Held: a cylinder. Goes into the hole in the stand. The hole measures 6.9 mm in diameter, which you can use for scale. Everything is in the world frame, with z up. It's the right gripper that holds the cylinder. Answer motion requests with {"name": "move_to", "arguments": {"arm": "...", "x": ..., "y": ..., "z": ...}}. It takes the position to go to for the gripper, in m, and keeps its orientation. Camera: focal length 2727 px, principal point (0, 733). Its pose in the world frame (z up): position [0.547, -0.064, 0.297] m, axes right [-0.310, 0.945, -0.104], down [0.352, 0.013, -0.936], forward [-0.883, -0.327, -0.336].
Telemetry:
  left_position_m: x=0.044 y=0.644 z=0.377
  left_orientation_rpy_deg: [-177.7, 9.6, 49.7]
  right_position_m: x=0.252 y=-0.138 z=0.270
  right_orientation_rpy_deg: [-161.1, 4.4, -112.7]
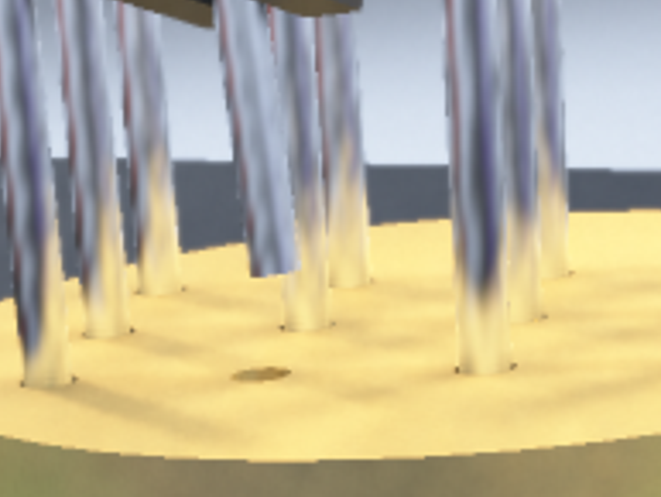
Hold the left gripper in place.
{"name": "move_to", "arguments": {"arm": "left", "x": 0.044, "y": 0.644, "z": 0.377}}
